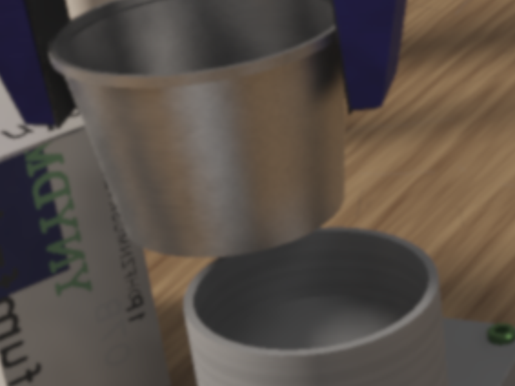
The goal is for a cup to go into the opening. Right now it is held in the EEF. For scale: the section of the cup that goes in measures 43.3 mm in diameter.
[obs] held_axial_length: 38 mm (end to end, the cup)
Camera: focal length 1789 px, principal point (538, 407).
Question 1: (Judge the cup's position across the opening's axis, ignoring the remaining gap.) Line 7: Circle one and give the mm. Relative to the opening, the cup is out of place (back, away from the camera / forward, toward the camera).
Back, away from the camera, 15.9 mm
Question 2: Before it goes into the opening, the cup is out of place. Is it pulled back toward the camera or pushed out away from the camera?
Pushed out
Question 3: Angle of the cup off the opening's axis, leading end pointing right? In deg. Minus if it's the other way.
+1
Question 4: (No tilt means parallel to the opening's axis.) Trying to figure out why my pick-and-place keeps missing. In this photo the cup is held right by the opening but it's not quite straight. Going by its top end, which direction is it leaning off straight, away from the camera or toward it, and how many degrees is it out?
Away from the camera, 4°
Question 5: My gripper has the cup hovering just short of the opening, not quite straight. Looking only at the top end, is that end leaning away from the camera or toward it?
Away from the camera.
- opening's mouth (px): (311, 287)
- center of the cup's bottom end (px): (235, 209)
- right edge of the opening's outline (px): (428, 271)
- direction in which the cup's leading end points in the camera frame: [0.09, 0.86, 0.51]
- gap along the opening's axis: 0.0109 m
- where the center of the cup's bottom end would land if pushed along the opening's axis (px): (243, 257)
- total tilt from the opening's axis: 4°
